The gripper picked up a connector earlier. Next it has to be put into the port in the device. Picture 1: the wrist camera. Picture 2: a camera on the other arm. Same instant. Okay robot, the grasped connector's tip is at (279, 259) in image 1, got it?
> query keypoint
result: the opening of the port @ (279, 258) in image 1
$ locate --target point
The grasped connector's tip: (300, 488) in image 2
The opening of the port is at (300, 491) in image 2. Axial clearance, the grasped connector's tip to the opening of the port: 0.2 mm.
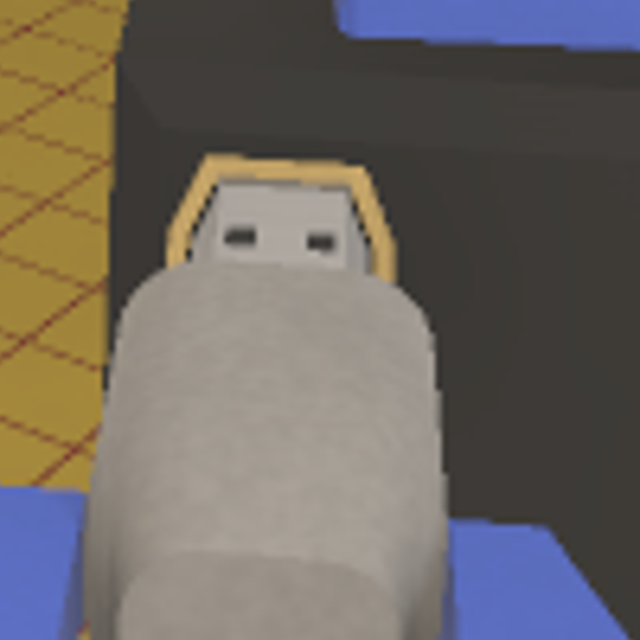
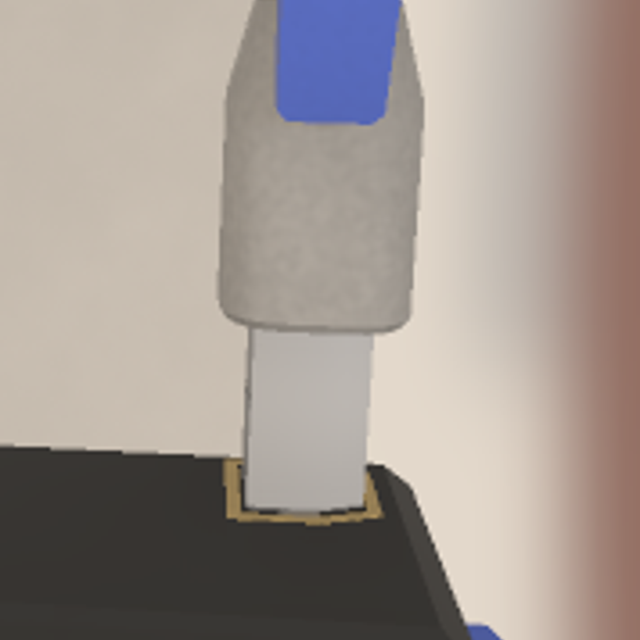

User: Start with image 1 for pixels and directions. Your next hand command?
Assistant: It's lined up and straight, so push it straight in.
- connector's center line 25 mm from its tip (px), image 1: (263, 562)
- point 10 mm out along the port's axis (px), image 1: (274, 362)
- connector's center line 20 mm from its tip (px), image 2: (317, 183)
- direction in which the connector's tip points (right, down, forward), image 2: [-0.03, 0.98, 0.18]
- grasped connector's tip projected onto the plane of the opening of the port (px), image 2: (300, 491)
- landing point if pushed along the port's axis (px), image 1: (279, 258)

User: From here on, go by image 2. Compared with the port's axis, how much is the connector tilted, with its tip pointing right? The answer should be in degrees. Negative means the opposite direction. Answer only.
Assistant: 0
